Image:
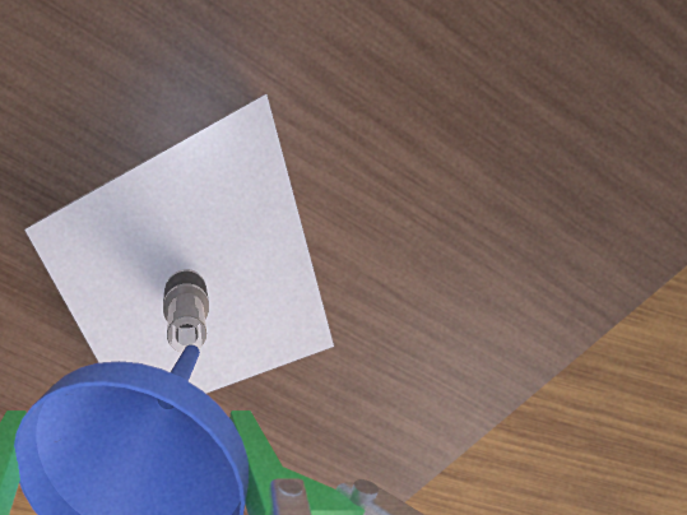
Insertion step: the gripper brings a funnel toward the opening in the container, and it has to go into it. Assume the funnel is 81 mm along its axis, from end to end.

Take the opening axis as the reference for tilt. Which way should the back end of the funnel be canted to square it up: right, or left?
It should be canted right.

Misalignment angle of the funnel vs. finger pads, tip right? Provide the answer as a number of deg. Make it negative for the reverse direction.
18

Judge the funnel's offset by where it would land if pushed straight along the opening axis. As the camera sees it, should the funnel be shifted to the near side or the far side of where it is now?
the near side

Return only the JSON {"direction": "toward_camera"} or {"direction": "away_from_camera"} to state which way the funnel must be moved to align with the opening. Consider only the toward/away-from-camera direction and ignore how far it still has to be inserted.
{"direction": "toward_camera"}

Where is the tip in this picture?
(191, 352)

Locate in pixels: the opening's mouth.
(186, 335)

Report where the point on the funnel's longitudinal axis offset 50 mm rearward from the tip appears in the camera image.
(156, 421)

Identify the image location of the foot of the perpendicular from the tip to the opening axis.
(187, 347)

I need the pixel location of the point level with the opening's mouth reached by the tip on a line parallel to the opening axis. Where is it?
(191, 339)
